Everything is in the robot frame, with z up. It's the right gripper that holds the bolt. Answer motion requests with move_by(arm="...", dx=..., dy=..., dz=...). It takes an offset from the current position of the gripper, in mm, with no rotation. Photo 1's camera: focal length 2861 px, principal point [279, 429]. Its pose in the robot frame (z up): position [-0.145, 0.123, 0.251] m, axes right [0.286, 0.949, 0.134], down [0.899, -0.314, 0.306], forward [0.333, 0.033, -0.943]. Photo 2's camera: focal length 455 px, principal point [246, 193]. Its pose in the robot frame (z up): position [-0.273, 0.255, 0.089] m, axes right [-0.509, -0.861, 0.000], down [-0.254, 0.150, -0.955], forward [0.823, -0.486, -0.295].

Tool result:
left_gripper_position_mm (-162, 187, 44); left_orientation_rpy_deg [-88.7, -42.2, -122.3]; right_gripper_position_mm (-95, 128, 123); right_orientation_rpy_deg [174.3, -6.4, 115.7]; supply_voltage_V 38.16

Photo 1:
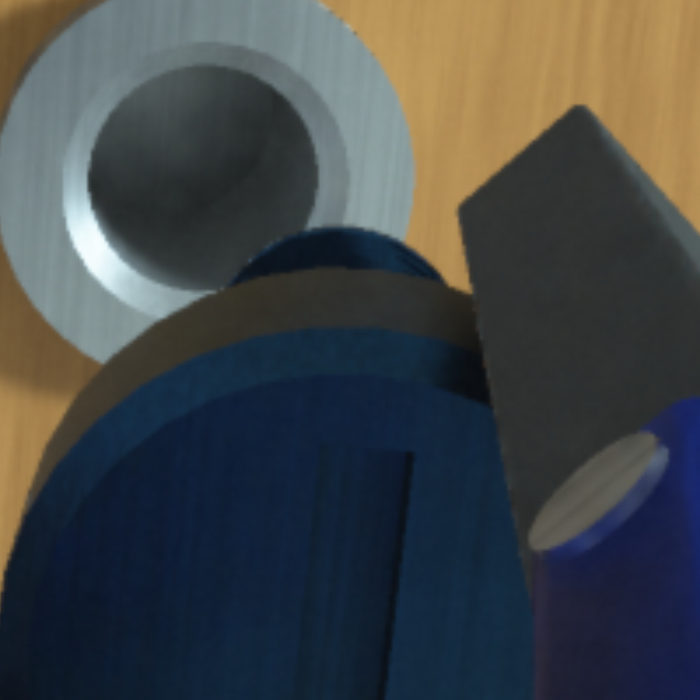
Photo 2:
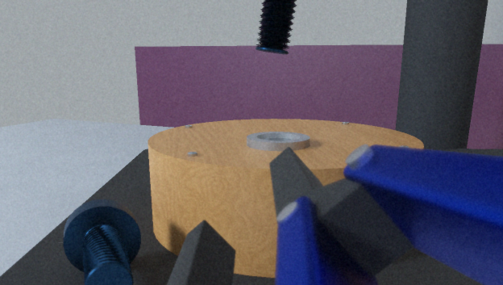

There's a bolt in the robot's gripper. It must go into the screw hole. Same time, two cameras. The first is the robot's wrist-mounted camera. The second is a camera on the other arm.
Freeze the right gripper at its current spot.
move_by(arm="right", dx=0, dy=0, dz=0)
